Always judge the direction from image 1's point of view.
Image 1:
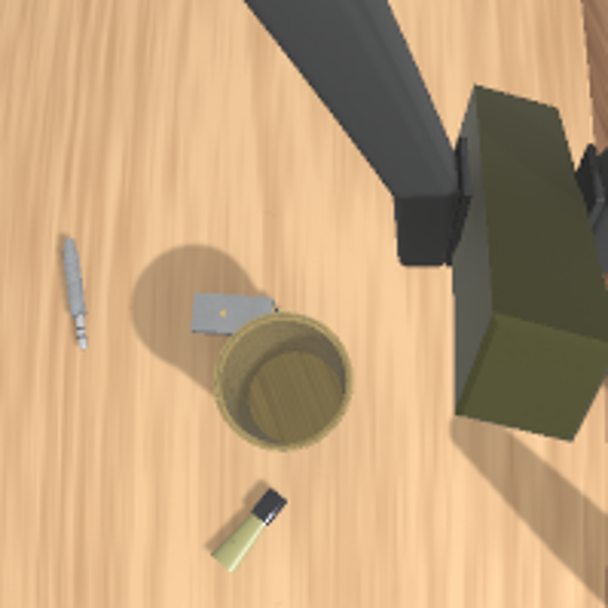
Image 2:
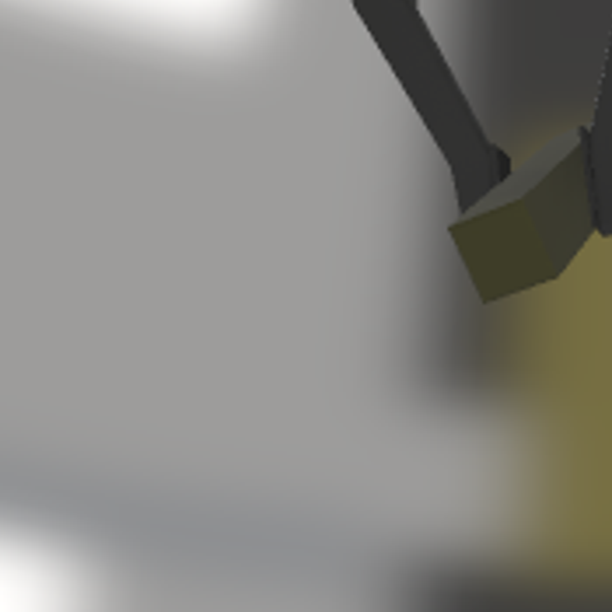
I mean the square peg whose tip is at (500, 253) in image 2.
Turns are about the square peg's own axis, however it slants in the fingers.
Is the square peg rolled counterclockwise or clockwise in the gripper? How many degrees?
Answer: clockwise, 11°
